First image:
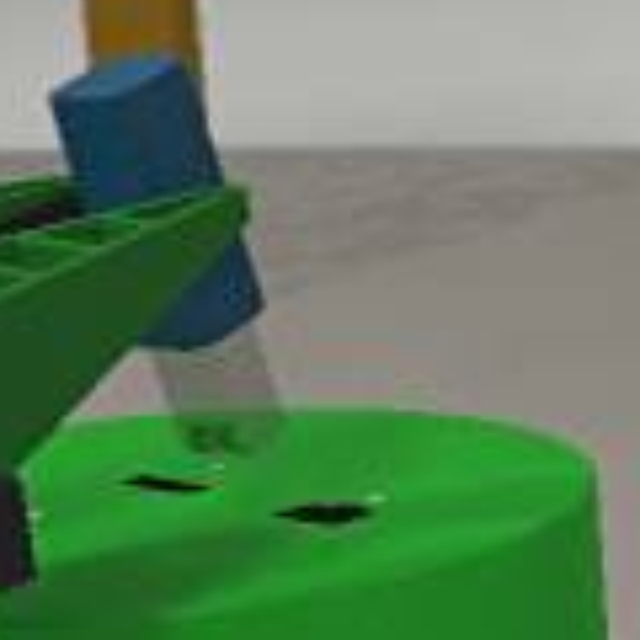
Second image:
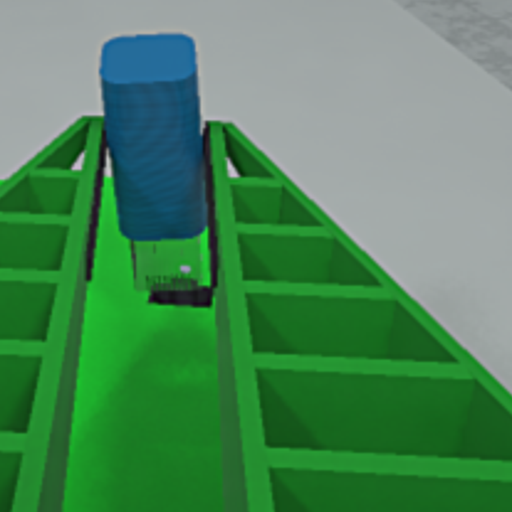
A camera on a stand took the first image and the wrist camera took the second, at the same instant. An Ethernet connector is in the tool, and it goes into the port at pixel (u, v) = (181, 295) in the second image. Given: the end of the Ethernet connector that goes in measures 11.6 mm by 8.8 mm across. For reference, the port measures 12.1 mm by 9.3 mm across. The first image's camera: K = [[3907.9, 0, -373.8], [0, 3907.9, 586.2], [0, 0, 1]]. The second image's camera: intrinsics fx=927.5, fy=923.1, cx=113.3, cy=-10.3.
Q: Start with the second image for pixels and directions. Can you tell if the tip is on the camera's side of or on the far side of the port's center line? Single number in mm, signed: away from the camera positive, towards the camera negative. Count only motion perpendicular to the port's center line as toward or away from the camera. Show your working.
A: The second image: tip at x=169, y=276, port at x=181, y=295
The first image: tip at x=235, y=441, port at x=322, y=514
Let g be the gap along the axis, d the offset away from the second image's camera, and s the offset to the right in the second image
s ≈ -2.1 mm
In the second image it looks 3.0 mm out along the axis: 0.83 g + 0.56 d = 3.0
In the first image it looks -9.3 mm across the axis (right is positive): 0.7 d + 0.72 s = -9.3
Solving: g = 11.1 mm, d = -11.1 mm
Answer: -11.1
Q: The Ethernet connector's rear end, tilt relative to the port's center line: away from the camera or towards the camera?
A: Towards
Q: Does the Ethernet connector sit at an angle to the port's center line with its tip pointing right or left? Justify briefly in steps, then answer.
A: Tip at x=169, y=276
30 mm back along its center line: x=156, y=144
If it were straight, that would be at x=164, y=119
The difference has a component of 8.4 px left
At about 6.14 px/mm, that's 8.4 / 6.14 = 1.4 mm
Its rear end leans asin(1.4 / 30) = 3° that way, so its tip points right
Answer: Right
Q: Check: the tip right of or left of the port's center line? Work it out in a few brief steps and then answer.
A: Tip at x=169, y=276, port at x=181, y=295
Gap along the axis ≈ 11.2 mm
Pushed straight in, it lands at x=170, y=331
Its miss has a component of 11.5 px left
Scale that way ≈ 5.43 px/mm
Offset = 11.5 / 5.43 = 2.1 mm
Answer: Left
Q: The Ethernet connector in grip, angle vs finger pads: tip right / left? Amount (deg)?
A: 6 degrees right
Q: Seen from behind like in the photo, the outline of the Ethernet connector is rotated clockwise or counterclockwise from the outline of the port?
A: counterclockwise
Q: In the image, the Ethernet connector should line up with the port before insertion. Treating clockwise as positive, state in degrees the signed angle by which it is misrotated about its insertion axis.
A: -7°
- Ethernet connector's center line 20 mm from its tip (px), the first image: x=185, y=289
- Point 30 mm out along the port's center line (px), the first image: x=301, y=269
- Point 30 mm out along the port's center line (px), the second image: x=177, y=151
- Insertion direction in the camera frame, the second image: [0.04, 0.96, 0.27]
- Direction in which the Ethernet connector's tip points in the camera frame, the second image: [0.10, 0.86, 0.50]
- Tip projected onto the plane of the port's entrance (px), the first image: x=244, y=533
